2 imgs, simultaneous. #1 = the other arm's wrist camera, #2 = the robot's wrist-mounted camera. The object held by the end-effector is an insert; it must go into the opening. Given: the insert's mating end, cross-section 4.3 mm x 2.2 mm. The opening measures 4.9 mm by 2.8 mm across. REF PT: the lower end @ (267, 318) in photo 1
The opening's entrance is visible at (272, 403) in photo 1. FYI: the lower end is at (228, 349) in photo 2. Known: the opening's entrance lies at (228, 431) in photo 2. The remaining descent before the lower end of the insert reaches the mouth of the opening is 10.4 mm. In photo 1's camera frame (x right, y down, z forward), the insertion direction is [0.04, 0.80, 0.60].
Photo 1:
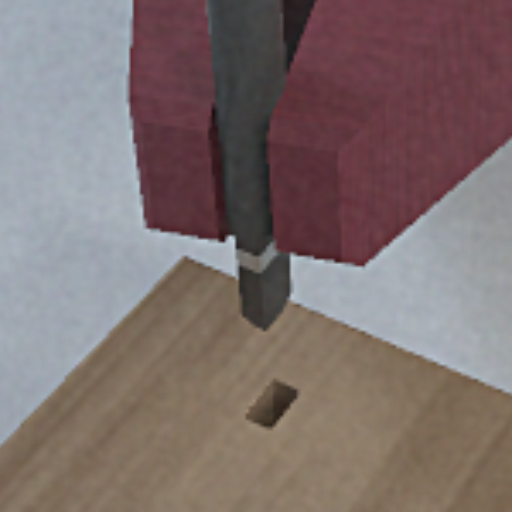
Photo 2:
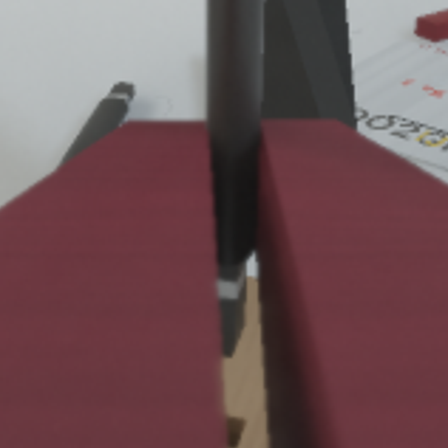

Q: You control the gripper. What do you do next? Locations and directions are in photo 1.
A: It's lined up and straight, so push it straight in.

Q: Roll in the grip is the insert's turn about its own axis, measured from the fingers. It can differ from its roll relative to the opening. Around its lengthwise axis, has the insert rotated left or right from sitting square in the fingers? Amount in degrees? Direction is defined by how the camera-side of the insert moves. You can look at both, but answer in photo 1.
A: 16° left
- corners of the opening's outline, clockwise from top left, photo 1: (273, 378), (301, 391), (270, 429), (242, 416)
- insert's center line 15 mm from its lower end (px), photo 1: (257, 178)
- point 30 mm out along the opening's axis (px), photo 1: (251, 130)
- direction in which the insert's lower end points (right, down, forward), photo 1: [0.04, 0.80, 0.60]
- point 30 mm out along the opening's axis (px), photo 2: (235, 165)
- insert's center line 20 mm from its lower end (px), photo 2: (232, 160)
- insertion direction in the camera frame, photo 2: [0.00, 0.88, 0.47]
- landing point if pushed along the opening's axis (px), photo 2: (226, 431)
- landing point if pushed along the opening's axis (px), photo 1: (274, 404)

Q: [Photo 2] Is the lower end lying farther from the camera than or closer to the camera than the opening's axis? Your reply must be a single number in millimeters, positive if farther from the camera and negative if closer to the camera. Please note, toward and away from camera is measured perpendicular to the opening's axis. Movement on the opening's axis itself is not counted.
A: 0.0
